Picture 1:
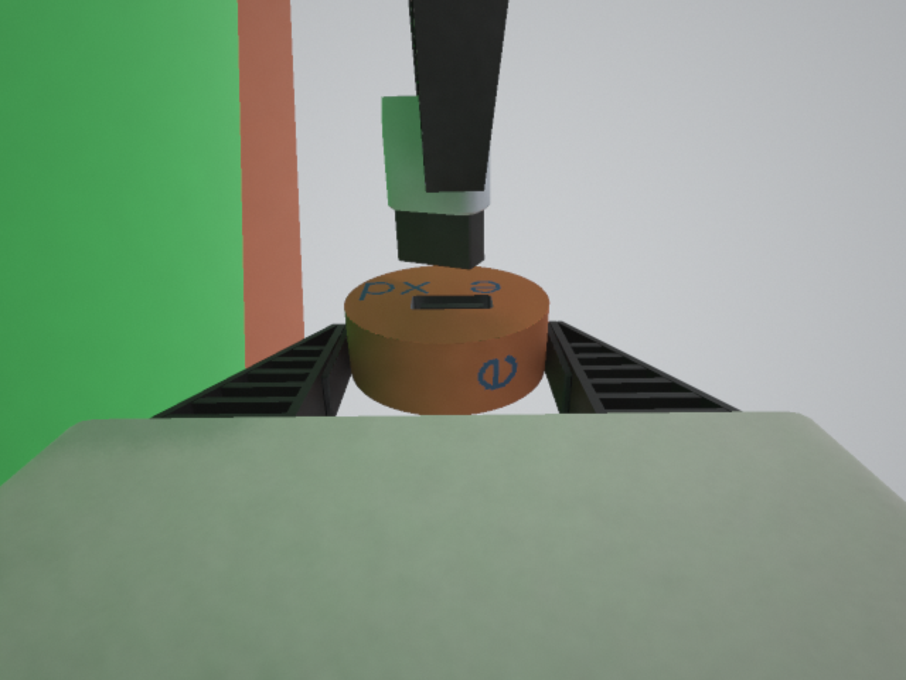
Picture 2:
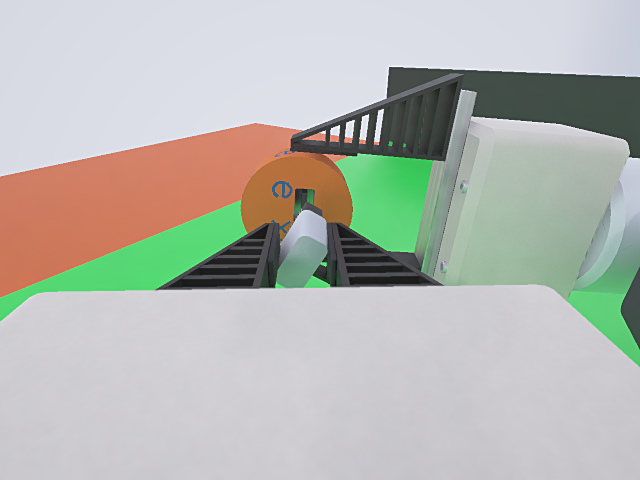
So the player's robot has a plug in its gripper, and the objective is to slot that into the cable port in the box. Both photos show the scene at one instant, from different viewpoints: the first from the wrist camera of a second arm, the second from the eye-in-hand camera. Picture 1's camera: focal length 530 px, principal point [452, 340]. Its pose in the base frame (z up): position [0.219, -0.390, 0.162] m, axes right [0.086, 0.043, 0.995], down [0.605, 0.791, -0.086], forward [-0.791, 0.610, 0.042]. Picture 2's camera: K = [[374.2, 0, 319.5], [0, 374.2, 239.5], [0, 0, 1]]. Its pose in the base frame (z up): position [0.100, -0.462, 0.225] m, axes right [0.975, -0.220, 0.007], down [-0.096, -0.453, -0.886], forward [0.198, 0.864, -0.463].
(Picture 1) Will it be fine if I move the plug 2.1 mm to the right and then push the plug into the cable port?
No. Turn the plug 27 degrees anticlockwise, as seen from its tail end. Then make that move, and push it straight in.
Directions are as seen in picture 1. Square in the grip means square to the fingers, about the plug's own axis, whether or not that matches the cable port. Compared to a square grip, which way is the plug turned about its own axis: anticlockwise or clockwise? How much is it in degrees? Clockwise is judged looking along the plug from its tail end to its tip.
clockwise, 31 degrees
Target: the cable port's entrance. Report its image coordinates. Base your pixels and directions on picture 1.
[451, 301]
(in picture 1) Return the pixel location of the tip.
[441, 260]
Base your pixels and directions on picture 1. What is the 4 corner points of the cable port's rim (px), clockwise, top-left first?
[412, 295], [491, 294], [493, 308], [409, 309]
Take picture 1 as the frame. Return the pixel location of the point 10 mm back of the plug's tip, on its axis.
[439, 212]
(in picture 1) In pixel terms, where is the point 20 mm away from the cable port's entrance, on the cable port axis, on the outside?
[450, 208]
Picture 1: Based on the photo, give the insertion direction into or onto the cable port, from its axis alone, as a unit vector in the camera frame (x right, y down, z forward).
[0.01, 0.89, 0.45]
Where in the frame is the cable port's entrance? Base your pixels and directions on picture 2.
[303, 209]
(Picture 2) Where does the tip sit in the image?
[303, 223]
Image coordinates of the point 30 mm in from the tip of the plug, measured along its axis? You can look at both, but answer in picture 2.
[300, 262]
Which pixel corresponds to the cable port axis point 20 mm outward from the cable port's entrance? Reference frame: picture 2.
[303, 229]
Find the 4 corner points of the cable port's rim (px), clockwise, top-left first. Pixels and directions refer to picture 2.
[295, 188], [315, 189], [311, 230], [292, 229]
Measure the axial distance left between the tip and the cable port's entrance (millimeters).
9.2 mm
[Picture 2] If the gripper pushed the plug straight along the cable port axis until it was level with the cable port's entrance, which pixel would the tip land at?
[303, 214]
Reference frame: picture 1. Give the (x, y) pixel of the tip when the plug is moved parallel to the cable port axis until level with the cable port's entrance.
[442, 302]
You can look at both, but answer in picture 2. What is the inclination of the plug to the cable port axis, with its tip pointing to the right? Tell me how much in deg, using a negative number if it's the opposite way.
1
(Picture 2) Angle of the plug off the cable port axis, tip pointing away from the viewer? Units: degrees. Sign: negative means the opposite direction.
-1
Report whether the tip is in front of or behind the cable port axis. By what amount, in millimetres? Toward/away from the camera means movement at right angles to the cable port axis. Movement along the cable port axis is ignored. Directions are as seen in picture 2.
behind, 2.1 mm
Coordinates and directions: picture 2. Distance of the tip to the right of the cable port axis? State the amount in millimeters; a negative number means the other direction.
-0.1
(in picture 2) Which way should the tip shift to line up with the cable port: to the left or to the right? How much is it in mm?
right, 0.1 mm
